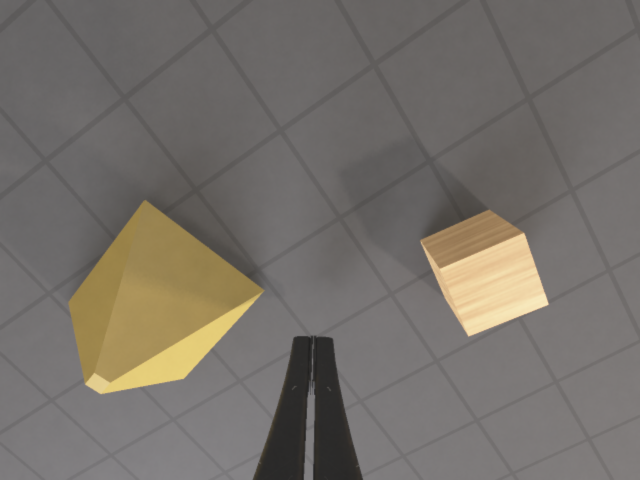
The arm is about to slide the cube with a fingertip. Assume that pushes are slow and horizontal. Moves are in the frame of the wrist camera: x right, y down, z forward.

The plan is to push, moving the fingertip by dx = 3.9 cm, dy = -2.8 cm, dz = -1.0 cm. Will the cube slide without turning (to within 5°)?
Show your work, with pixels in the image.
The push goes from [313, 341] to [453, 250].
In the image, it goes mostly right.
The center of mass is at [479, 269].
The push's line passes above the center of mass.
Pushing right, above the center of mass, turns it clockwise.
Answer: No.
